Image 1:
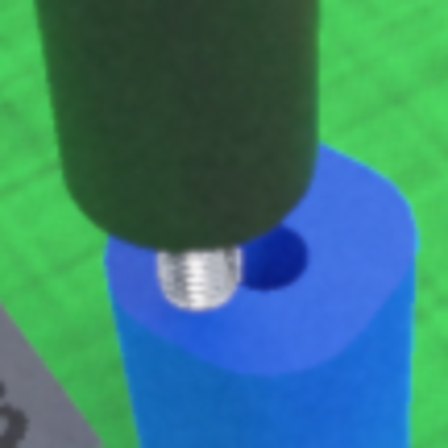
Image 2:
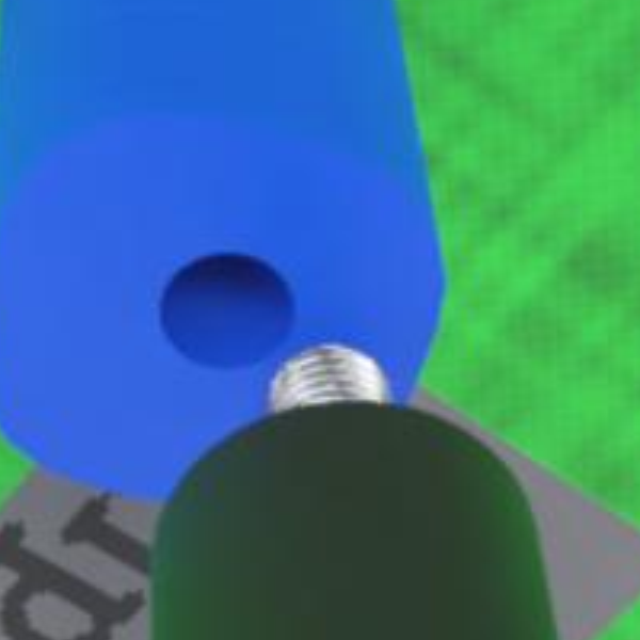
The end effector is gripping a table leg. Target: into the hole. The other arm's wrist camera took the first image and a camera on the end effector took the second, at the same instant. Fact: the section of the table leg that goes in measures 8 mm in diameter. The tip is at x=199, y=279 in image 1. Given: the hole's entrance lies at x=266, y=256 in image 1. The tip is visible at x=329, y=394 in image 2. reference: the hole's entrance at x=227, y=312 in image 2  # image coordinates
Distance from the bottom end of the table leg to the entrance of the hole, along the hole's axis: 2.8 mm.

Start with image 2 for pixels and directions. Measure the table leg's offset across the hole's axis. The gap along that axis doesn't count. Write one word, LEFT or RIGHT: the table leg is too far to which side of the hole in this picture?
RIGHT

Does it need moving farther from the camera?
No.

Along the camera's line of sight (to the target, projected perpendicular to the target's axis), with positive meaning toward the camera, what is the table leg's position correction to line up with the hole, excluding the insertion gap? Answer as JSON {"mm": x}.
{"mm": 5.2}

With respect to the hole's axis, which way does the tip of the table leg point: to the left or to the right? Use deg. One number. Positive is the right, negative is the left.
1

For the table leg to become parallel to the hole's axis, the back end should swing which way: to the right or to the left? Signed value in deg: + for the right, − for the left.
1

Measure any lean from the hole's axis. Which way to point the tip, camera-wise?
Toward the camera.
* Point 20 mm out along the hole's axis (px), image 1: x=256, y=126
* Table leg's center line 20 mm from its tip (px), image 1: x=189, y=146
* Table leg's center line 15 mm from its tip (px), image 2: x=341, y=525
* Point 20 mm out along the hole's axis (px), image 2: x=237, y=491
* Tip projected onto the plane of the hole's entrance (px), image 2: x=326, y=371
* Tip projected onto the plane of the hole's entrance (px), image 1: x=201, y=295

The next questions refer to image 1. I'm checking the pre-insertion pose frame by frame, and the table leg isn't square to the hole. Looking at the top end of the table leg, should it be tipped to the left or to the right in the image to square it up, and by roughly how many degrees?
To the left, about 2°

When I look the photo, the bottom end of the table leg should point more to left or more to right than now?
right
